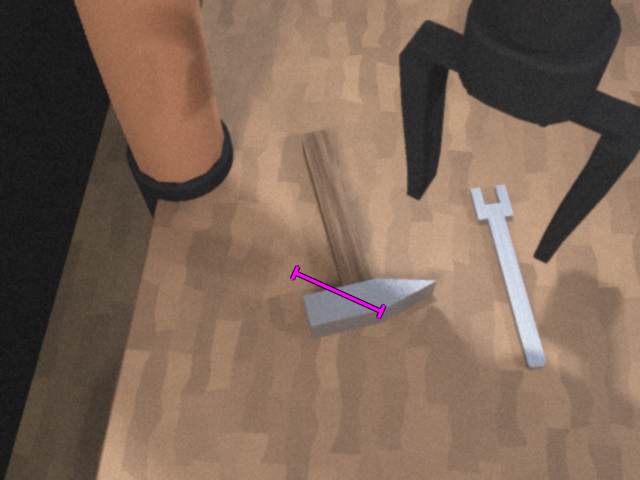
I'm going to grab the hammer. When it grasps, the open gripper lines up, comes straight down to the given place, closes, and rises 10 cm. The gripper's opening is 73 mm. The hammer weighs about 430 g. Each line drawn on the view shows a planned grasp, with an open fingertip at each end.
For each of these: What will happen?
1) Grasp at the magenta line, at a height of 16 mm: A finger hits the hammer on the way in.
